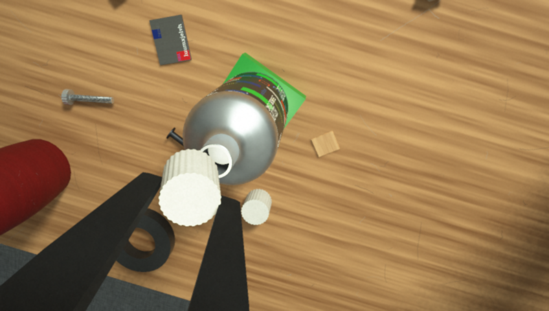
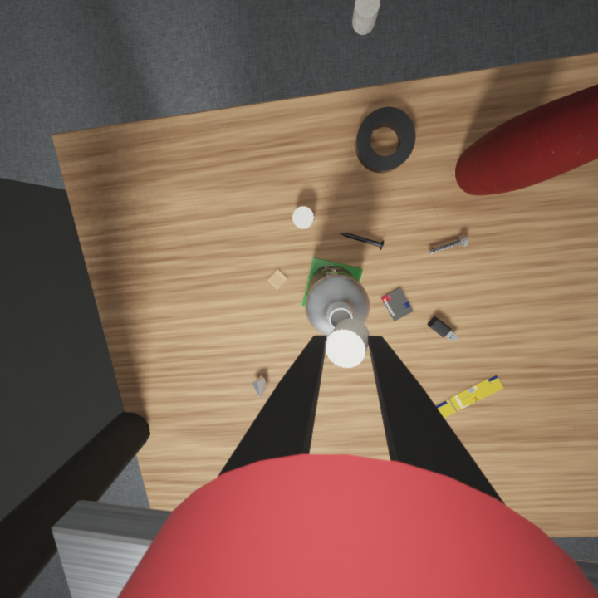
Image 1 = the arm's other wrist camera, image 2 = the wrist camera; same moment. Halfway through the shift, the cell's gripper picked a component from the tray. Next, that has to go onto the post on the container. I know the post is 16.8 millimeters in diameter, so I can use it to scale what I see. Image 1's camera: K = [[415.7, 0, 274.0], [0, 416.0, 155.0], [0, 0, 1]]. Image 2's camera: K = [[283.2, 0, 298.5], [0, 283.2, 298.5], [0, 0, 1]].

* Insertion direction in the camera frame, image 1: [0.10, -0.32, 0.94]
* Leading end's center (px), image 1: [190, 174]
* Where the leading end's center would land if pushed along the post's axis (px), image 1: [207, 153]
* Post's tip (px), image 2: [340, 319]
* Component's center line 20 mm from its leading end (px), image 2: [345, 348]
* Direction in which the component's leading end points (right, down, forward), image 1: [-0.17, -0.40, 0.90]
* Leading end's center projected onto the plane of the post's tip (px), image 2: [347, 322]
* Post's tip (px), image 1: [214, 161]
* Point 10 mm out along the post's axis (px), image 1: [208, 169]
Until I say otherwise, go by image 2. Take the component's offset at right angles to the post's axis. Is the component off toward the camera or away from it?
away
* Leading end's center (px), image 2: [351, 335]
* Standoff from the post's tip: 25 mm
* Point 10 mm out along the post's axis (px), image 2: [342, 324]
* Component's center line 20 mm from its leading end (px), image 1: [190, 199]
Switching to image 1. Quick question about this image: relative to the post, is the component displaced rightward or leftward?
It's displaced leftward.
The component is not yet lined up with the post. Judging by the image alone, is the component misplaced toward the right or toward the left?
Toward the left
